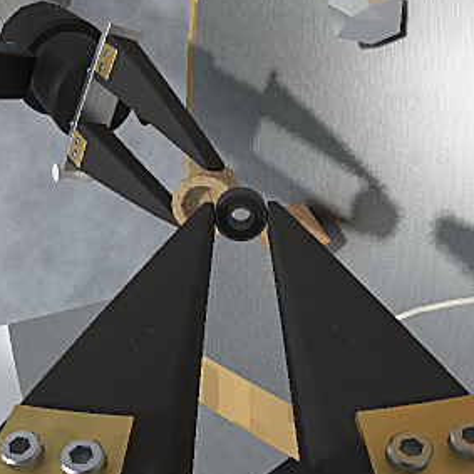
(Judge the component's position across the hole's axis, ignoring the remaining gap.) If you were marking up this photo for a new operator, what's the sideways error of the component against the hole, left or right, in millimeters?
Right, 13.1 mm
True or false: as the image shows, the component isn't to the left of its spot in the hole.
True
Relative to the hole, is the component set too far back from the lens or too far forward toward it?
Too far forward toward the lens, 14.9 mm.
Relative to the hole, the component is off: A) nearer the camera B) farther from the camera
A
